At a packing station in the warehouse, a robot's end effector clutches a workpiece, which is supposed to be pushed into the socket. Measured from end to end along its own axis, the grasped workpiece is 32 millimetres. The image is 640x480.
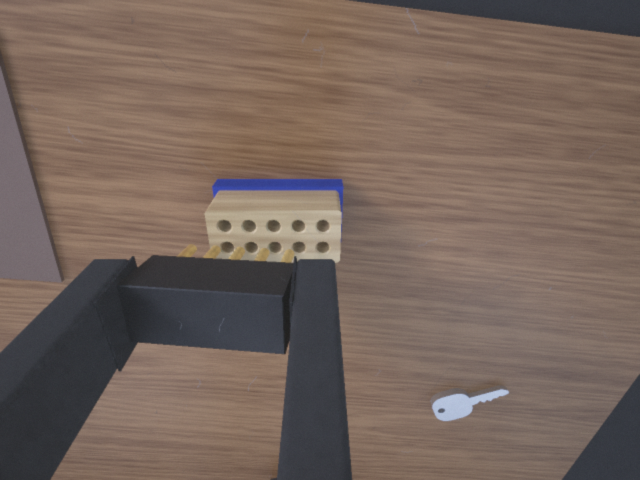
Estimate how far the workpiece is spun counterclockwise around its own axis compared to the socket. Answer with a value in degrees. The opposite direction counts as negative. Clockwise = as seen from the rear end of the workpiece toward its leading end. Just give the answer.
0
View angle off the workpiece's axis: 32°
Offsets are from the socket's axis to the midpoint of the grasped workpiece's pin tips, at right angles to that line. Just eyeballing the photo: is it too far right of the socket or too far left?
It's too far left.
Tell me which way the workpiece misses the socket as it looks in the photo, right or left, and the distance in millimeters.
Left, 8.3 millimeters
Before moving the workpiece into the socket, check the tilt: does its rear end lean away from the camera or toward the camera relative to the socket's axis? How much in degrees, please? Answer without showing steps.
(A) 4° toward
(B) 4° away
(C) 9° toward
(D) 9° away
A
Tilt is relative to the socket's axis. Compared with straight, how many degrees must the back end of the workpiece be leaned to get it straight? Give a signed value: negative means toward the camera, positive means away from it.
+4°
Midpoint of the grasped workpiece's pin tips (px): (241, 262)
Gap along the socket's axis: 5.8 mm
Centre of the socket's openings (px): (274, 237)
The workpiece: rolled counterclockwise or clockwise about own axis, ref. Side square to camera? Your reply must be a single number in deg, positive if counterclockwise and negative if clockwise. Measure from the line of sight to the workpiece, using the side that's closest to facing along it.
34
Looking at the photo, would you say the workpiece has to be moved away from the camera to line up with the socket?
No
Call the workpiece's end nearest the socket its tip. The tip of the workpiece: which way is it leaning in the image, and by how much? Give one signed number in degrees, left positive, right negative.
-8°
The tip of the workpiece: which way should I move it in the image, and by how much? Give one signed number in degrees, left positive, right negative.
8°
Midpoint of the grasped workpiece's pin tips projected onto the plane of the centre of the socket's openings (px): (244, 253)
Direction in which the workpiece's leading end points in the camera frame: [0.11, -0.38, 0.92]
